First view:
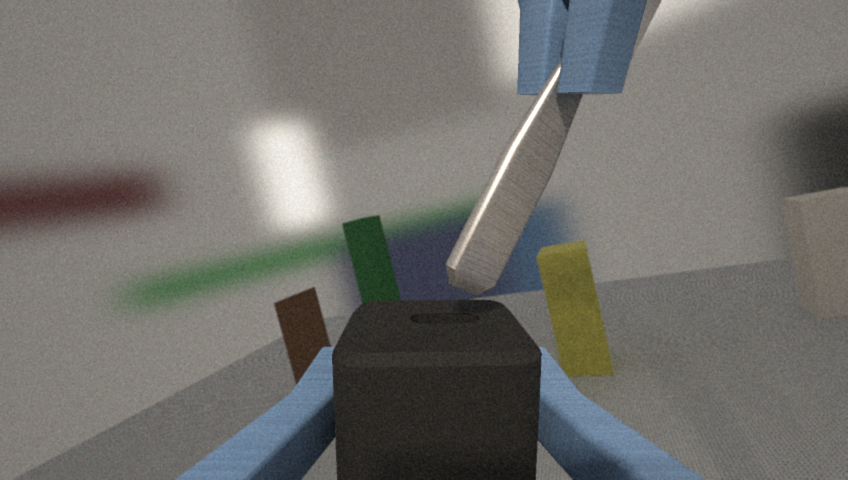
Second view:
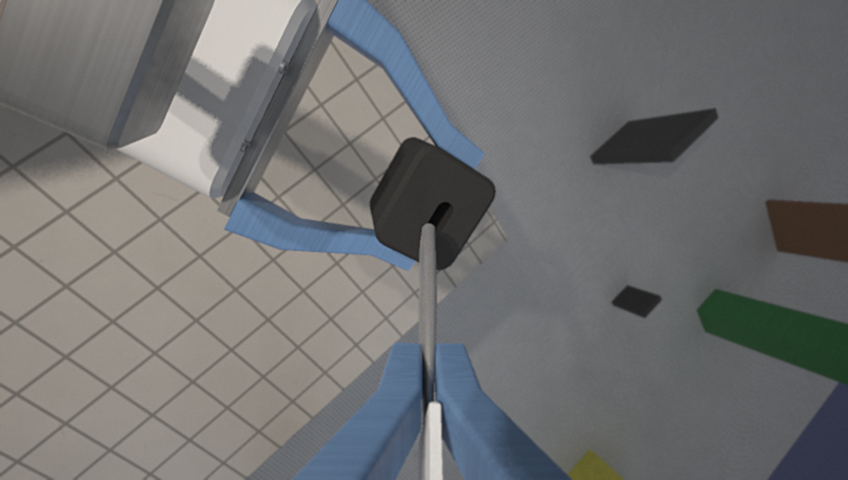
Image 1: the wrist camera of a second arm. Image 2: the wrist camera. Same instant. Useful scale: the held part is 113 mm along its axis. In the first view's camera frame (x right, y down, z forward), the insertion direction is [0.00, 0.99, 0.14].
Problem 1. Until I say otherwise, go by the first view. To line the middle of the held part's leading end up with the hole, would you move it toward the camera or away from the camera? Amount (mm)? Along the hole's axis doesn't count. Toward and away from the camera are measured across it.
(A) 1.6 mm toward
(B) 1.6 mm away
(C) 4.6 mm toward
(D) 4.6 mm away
D

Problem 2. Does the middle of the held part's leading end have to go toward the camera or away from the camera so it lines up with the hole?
away

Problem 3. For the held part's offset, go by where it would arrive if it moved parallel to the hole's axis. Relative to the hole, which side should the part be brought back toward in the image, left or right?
Left

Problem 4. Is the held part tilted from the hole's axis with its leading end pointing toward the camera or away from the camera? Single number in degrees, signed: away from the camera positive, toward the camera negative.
-7

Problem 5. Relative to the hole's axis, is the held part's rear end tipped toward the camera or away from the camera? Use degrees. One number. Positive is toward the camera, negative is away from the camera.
-7

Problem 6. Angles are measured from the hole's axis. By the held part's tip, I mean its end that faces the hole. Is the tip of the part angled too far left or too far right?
Too far left

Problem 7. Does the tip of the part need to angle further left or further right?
Further right

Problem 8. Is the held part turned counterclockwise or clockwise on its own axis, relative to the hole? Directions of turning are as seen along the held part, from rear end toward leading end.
counterclockwise

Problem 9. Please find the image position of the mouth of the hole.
[444, 318]

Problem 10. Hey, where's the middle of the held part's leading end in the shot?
[464, 289]

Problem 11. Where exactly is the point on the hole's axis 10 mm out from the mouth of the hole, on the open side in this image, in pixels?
[444, 282]

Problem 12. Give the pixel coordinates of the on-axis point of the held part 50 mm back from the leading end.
[553, 112]

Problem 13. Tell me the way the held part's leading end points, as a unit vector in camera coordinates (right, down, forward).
[-0.44, 0.90, 0.05]

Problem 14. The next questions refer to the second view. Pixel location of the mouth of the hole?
[437, 221]

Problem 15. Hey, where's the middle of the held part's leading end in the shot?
[427, 232]

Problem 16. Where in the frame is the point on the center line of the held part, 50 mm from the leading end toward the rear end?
[427, 343]

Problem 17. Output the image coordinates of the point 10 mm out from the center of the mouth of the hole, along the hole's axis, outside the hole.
[443, 228]

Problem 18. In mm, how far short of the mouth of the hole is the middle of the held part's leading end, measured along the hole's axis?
9.6 mm

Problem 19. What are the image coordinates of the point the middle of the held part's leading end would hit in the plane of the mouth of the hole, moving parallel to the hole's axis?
[422, 225]

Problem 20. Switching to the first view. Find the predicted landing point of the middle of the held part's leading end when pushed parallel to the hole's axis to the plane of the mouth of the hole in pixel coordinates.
[463, 324]

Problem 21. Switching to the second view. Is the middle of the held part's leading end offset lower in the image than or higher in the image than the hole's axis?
lower

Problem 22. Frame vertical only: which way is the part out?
Toward the bottom
